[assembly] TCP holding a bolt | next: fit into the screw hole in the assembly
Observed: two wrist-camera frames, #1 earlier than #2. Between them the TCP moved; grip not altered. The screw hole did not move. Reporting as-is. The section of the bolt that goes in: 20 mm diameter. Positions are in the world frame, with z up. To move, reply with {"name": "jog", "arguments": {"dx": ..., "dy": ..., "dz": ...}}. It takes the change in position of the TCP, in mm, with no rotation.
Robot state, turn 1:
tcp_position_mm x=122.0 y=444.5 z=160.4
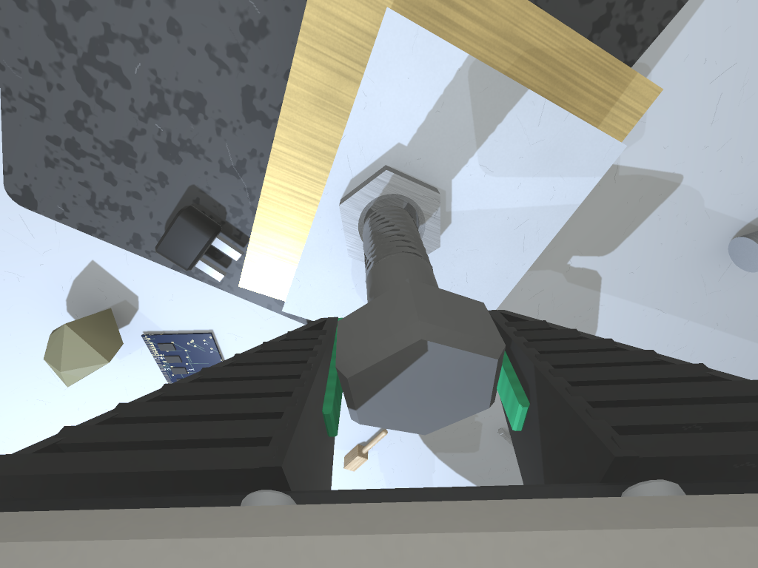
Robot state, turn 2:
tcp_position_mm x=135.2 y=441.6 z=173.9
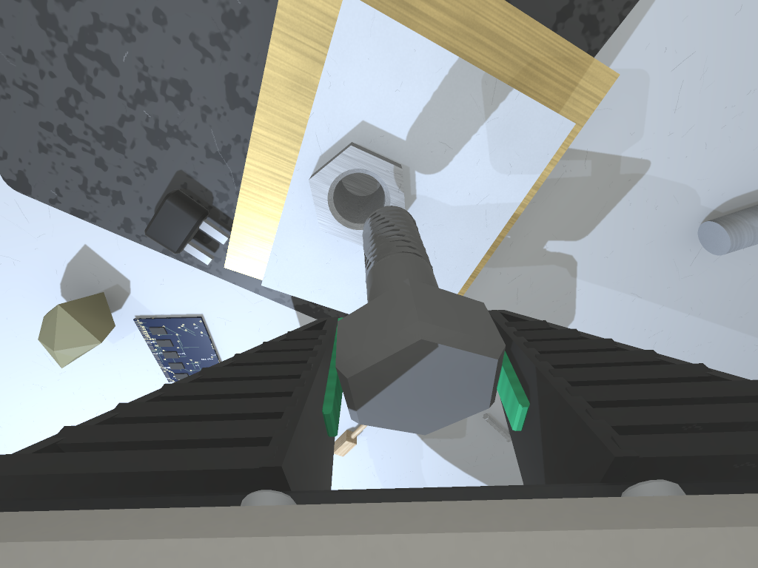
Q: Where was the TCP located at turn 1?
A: x=122.0 y=444.5 z=160.4
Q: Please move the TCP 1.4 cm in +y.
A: {"name": "jog", "arguments": {"dx": 0.0, "dy": 14.0, "dz": 0.0}}
